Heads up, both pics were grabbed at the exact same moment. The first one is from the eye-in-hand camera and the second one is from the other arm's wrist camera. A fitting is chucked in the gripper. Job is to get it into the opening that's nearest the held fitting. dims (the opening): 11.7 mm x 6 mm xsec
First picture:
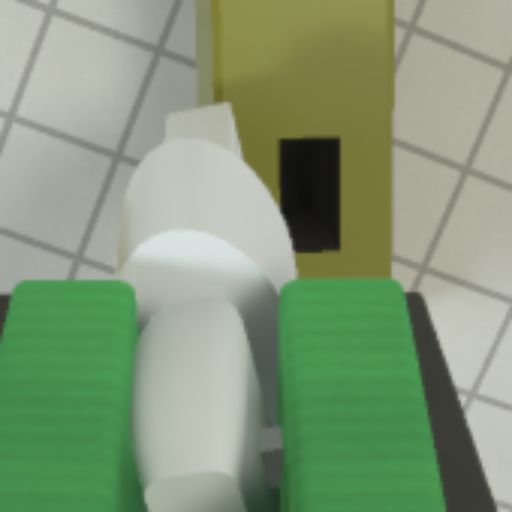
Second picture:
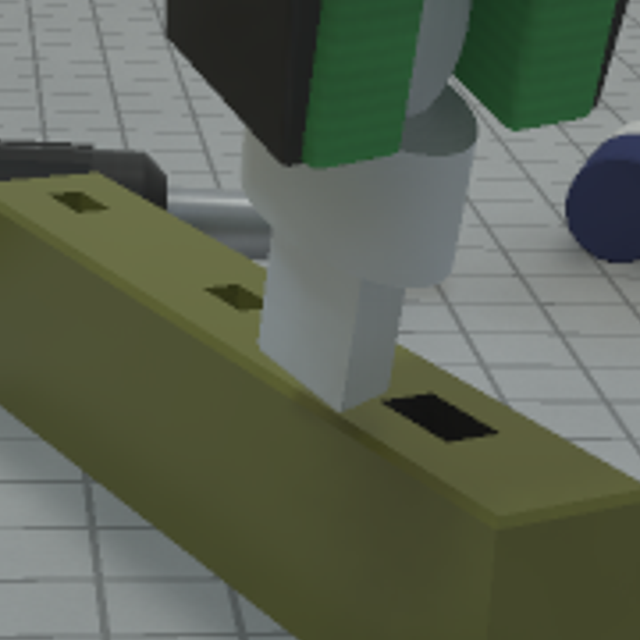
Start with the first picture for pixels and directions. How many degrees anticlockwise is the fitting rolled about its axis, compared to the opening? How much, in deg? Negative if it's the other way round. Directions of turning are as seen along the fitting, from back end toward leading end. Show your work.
Across its leading end, its midline runs from (183, 163) to (241, 152)
Matched to the opening, that would run from (182, 158) to (241, 158)
So it's rolled about 12° anticlockwise
Answer: 12
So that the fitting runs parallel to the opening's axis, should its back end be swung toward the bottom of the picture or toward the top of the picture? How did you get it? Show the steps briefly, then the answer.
Leading end at (212, 158)
30 mm back along its center line: (209, 362)
If it were straight, that would be at (246, 249)
The difference has a component of 119.0 px toward the bottom of the picture
At about 13.18 px/mm, that's 119.0 / 13.18 = 9.0 mm
Its back end leans asin(9.0 / 30) = 17° that way, so its leading end points toward the top of the picture
Answer: up
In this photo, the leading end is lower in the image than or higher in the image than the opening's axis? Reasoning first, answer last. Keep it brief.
Leading end at (212, 158), opening at (309, 195)
Gap along the axis ≈ 4.1 mm
Pushed straight in, it lands at (208, 149)
Its miss has a component of 48.4 px toward the top of the picture
Scale that way ≈ 10.05 px/mm
Offset = 48.4 / 10.05 = 4.8 mm
Answer: higher
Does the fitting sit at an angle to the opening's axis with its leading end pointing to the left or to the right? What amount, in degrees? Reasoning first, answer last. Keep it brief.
Leading end at (212, 158)
30 mm back along its center line: (209, 362)
If it were straight, that would be at (246, 249)
The difference has a component of 35.3 px to the left
At about 13.92 px/mm, that's 35.3 / 13.92 = 2.5 mm
Its back end leans asin(2.5 / 30) = 5° that way, so its leading end points to the right
Answer: right, 5°
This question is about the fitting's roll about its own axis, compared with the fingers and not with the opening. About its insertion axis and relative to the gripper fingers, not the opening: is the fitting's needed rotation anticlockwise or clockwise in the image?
clockwise
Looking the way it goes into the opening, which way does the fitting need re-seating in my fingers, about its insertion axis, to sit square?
Clockwise
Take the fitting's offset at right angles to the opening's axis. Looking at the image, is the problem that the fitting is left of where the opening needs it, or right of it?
It's left of it.
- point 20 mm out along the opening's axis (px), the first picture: (347, 254)
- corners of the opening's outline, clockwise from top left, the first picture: (278, 138), (339, 136), (339, 251), (280, 254)
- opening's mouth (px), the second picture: (439, 417)
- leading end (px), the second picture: (322, 371)
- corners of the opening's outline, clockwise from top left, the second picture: (378, 401), (431, 392), (501, 433), (446, 442)
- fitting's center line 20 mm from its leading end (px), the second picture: (349, 184)
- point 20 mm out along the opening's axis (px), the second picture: (454, 205)
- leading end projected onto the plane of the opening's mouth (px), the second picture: (319, 413)
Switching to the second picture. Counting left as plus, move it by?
-11.0 mm
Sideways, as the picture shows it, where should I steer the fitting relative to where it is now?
Further right
